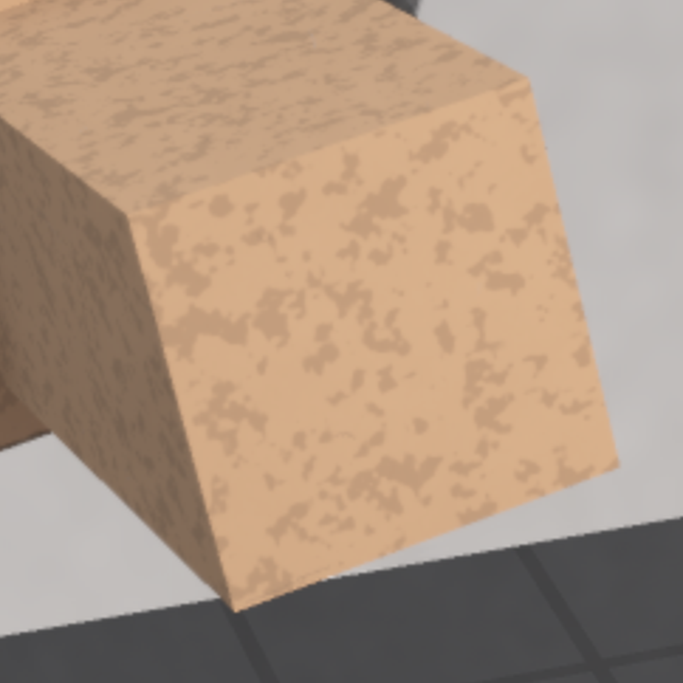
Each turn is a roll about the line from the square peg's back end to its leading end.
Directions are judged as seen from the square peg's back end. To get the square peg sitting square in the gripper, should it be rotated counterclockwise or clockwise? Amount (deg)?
Counterclockwise, 15.1°
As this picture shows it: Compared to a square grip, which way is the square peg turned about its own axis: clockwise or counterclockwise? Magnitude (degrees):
Counterclockwise, 15.1°
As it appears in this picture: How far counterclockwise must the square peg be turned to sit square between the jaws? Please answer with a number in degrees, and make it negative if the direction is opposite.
-15.1
